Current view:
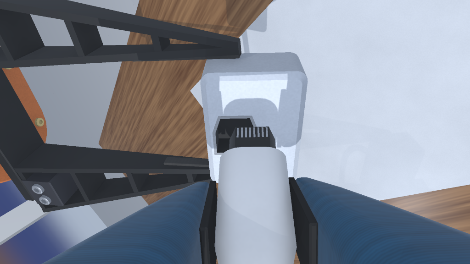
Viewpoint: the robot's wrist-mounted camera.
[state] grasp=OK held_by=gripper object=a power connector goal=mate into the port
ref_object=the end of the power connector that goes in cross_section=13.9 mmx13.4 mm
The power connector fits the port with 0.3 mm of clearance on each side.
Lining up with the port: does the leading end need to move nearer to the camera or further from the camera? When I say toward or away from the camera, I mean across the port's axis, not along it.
Further
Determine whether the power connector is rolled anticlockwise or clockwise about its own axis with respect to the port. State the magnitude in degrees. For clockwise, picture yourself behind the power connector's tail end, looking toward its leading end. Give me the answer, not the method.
0.7° anticlockwise
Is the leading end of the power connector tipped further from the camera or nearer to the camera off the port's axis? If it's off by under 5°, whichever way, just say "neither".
Nearer
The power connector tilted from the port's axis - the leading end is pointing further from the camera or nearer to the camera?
Nearer
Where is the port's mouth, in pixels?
[235, 136]
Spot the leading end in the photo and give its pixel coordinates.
[252, 141]
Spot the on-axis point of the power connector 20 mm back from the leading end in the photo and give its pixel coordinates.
[253, 202]
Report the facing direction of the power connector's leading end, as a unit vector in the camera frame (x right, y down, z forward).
[0.02, -0.75, 0.66]
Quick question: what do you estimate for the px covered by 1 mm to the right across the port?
2.9
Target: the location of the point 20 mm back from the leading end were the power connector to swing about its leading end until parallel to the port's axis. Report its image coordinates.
[253, 190]
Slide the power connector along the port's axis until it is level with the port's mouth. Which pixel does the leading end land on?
[251, 118]
